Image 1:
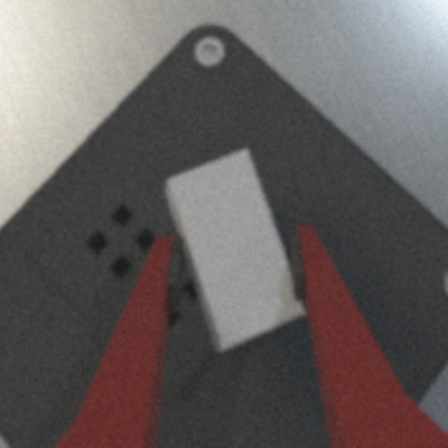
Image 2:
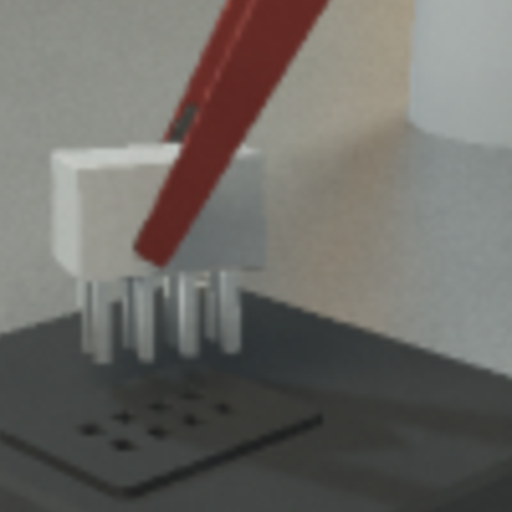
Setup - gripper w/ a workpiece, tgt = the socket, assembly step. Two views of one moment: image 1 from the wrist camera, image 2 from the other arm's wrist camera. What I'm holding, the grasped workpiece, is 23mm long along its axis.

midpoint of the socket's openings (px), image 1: (145, 265)
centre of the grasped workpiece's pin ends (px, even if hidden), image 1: (222, 258)
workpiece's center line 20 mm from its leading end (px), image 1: (233, 247)
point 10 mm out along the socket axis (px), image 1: (139, 264)
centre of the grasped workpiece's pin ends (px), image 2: (160, 350)
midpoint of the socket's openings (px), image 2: (160, 417)
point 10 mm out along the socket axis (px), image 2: (162, 330)
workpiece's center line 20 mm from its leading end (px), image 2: (156, 178)
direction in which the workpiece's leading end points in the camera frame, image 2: [0.04, 0.99, 0.15]
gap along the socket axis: 3.3 mm
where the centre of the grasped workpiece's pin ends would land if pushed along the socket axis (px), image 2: (159, 377)
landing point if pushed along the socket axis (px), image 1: (222, 259)
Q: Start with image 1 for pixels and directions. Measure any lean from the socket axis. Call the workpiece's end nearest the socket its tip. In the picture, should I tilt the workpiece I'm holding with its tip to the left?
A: No
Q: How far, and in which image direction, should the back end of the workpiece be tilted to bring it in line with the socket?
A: 5° to the left
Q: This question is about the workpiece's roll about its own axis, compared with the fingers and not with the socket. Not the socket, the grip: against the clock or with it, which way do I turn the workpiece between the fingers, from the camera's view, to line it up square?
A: with
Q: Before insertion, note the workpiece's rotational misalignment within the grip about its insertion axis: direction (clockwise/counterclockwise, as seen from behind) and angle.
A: Counterclockwise, 18°
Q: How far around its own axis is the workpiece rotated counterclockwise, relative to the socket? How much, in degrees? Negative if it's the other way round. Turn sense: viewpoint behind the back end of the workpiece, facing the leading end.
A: -27
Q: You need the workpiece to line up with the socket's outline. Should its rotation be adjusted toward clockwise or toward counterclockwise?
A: It should be adjusted toward counterclockwise.
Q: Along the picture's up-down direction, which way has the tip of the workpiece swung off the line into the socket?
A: Downward
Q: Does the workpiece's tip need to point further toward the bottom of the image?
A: No
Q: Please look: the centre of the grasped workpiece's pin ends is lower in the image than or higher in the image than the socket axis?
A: higher
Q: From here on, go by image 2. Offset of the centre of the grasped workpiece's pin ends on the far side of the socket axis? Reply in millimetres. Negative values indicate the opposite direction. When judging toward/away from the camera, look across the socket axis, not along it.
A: +11.6
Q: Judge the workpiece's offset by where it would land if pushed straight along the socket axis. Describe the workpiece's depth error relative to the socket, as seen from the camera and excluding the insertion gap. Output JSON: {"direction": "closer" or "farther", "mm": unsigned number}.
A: {"direction": "farther", "mm": 11.6}
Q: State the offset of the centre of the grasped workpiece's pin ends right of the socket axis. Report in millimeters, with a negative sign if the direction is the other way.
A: -0.2
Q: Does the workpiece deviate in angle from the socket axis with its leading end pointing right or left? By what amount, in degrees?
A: right, 2 degrees
